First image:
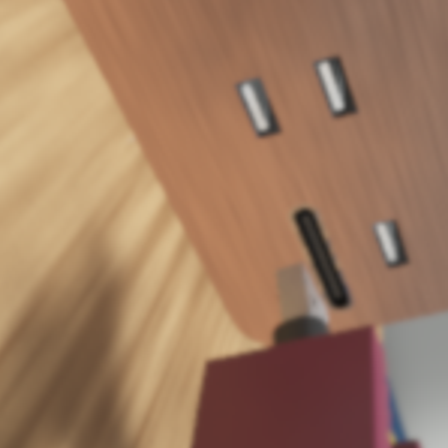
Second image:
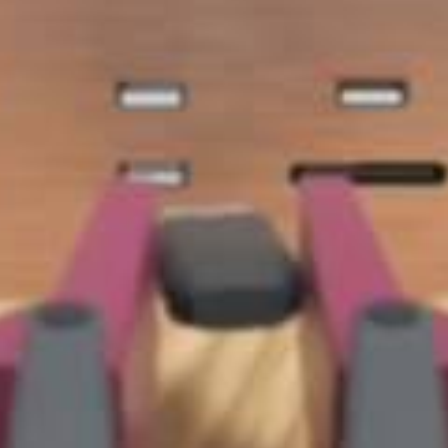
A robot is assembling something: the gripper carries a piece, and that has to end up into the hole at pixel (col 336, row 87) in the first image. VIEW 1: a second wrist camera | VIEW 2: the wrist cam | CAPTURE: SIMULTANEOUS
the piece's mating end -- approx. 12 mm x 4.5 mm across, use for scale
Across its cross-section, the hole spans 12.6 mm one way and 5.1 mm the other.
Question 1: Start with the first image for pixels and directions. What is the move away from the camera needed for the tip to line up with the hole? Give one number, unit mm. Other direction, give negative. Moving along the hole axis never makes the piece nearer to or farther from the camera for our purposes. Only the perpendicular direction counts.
-12.5
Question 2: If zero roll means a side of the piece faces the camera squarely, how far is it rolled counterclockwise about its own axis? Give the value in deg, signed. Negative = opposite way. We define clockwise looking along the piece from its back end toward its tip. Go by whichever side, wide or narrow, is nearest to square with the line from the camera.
+12
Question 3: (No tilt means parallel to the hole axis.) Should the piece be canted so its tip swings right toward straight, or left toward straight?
Right
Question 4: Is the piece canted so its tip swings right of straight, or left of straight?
Left
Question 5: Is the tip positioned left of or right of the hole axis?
Left
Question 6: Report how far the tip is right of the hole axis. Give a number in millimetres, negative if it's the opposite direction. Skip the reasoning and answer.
-5.3
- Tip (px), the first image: [300, 289]
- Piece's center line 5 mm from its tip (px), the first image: [304, 313]
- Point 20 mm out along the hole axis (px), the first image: [336, 151]
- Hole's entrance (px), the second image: [150, 94]
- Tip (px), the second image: [205, 221]
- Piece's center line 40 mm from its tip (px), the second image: [239, 307]
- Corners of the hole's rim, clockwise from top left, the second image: [113, 80], [186, 79], [187, 108], [114, 108]
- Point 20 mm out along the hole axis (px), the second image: [142, 125]
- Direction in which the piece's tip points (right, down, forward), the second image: [-0.11, -0.27, 0.96]
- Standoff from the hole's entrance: 39.5 mm
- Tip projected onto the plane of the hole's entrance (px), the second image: [209, 143]
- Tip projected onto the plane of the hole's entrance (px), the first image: [306, 145]
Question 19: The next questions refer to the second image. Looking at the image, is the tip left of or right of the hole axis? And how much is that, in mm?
Right, 11.4 mm
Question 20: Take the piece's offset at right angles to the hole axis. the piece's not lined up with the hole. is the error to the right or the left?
to the right
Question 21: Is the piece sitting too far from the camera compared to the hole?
Yes
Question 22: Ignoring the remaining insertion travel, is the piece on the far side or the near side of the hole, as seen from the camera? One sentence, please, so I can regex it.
It is on the far side.
